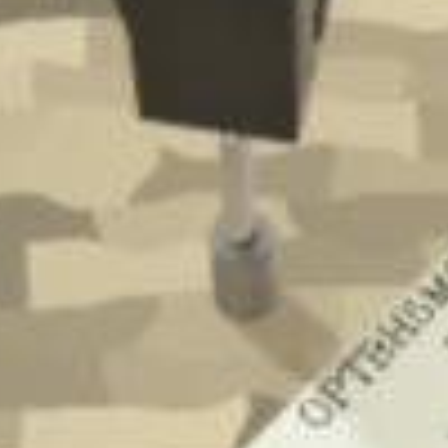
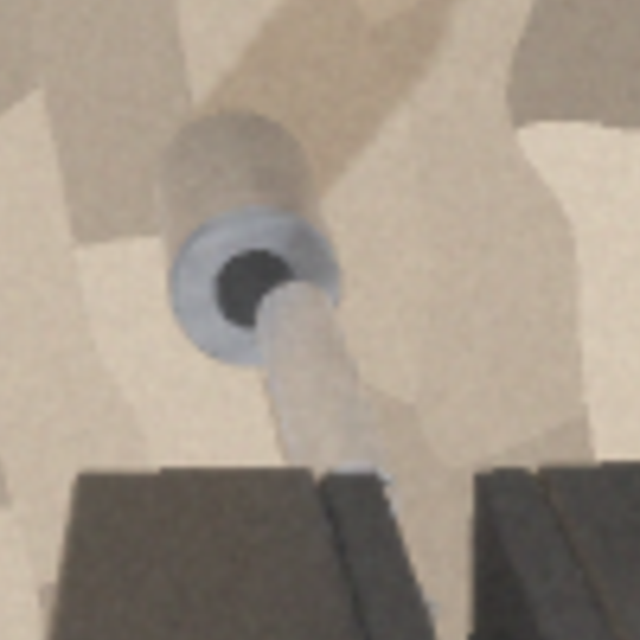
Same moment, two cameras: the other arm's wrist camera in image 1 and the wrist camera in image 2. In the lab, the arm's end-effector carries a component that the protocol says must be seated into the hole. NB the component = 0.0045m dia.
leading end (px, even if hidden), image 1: (237, 231)
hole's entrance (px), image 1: (242, 234)
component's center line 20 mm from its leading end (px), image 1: (236, 147)
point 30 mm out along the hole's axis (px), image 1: (233, 101)
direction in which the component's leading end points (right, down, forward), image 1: [-0.05, 0.57, 0.82]
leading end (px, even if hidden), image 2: (295, 318)
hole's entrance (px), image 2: (256, 290)
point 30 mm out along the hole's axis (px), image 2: (314, 559)
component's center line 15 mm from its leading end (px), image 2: (331, 433)
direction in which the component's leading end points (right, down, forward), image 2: [-0.04, -0.16, 0.99]
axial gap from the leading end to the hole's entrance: 3.3 mm
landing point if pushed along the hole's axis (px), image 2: (289, 293)
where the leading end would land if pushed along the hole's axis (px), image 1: (237, 245)

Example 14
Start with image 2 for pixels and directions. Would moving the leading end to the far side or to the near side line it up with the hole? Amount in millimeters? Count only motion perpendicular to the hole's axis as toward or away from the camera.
near side, 0.7 mm

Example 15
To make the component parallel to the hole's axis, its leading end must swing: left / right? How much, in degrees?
right, 2 deg

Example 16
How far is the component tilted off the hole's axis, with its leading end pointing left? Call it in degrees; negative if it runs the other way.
+2

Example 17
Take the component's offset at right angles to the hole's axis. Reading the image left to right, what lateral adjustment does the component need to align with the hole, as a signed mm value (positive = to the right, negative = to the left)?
-1.8 mm

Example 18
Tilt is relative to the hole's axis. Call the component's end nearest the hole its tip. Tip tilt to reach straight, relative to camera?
2° toward the camera.

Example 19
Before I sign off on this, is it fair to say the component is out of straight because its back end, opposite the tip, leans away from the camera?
No

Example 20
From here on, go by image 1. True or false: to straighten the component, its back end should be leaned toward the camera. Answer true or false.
false

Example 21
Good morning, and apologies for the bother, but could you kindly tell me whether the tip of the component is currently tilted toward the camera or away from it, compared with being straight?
Away
